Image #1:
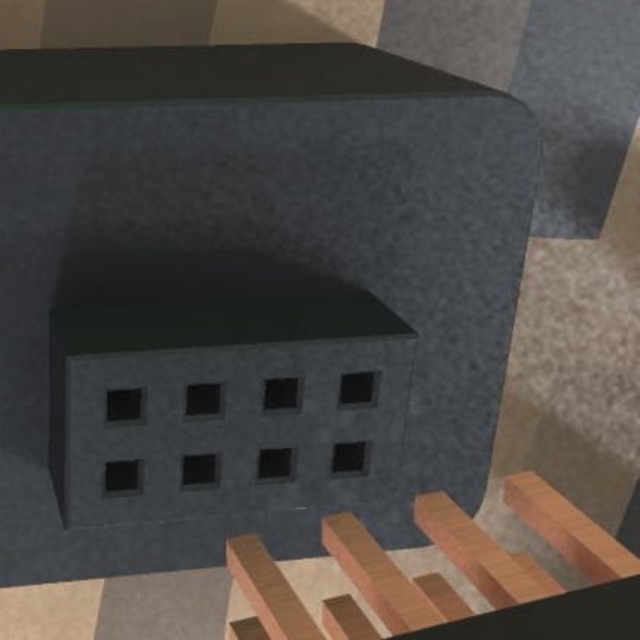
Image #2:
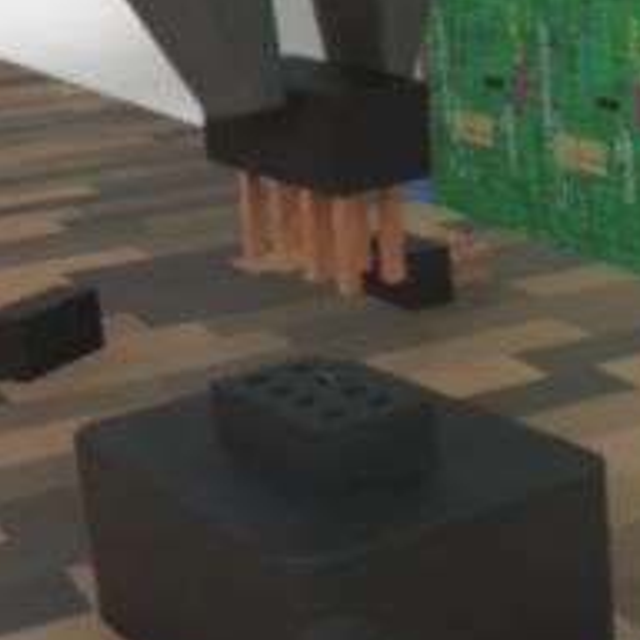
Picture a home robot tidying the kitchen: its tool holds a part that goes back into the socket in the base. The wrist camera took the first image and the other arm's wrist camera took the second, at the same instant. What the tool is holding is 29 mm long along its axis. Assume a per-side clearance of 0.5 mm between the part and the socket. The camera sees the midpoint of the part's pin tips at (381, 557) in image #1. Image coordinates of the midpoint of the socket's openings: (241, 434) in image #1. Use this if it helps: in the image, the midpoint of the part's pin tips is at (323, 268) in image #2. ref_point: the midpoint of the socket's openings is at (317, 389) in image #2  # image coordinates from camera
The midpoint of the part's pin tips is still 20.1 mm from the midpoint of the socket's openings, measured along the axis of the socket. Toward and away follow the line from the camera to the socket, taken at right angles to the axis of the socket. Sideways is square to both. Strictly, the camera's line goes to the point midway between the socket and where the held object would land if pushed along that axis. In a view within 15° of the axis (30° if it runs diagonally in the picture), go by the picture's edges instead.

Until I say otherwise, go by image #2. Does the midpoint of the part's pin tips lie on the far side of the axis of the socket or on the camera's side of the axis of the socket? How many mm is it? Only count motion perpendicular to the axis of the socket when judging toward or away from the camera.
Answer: Camera's side, 4.0 mm
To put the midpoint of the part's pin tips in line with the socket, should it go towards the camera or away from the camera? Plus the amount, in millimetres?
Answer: Away, 4.0 mm
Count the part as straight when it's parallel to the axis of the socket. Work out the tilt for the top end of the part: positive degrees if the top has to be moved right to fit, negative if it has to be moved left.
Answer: -2°
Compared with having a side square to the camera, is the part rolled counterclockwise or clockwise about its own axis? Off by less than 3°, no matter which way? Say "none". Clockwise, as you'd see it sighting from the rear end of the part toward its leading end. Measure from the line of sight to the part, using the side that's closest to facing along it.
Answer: Counterclockwise
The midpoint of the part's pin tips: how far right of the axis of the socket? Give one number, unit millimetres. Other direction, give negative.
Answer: 2.7
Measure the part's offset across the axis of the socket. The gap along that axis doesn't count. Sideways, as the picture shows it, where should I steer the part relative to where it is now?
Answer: Further left
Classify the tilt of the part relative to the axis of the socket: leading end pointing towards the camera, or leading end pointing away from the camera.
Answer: Away
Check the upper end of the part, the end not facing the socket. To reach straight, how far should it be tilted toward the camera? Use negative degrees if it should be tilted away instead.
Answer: -3°
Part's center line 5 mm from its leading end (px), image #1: (416, 600)
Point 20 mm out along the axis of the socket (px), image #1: (324, 566)
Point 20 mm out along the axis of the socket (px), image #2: (304, 265)
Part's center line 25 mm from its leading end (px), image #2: (312, 103)
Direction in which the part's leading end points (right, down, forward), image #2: [0.02, 0.94, 0.35]
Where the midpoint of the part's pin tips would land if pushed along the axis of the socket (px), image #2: (335, 395)
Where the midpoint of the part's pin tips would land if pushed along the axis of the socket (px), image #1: (287, 427)
